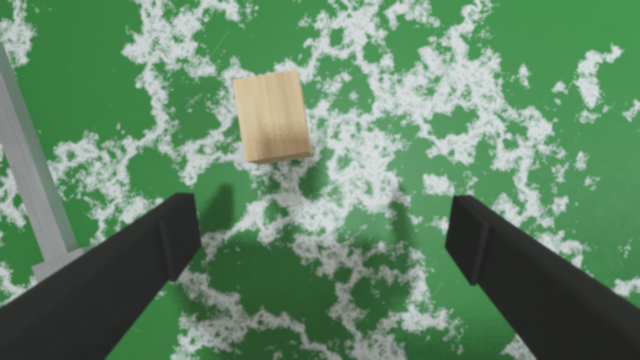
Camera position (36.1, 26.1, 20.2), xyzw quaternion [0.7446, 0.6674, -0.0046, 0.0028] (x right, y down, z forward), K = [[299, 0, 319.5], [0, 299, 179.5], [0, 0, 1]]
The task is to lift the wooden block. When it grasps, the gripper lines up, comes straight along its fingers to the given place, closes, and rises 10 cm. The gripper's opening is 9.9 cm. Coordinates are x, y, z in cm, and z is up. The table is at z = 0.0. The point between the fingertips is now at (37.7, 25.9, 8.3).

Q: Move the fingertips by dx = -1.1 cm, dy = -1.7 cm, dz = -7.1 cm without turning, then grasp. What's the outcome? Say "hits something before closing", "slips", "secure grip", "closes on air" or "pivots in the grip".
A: closes on air
